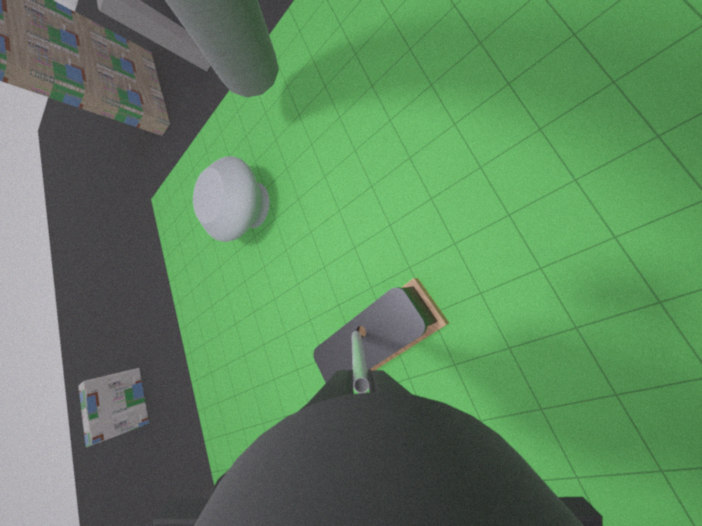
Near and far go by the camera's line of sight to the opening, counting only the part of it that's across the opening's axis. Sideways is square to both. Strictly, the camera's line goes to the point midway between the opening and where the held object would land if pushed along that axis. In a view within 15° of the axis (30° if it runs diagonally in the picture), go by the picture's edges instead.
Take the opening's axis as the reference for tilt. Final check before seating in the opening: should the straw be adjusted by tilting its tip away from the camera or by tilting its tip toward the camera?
It should be adjusted by tilting its tip 33° toward the camera.
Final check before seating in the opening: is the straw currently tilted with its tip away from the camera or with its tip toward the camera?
It is tilted with its tip 33° away from the camera.
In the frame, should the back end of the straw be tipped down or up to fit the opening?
up
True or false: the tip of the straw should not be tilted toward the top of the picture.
True
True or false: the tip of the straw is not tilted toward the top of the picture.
False
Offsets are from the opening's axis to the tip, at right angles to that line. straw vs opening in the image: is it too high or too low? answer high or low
low
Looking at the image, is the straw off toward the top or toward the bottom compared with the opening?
It's off toward the bottom of the image.
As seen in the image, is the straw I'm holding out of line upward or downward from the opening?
downward
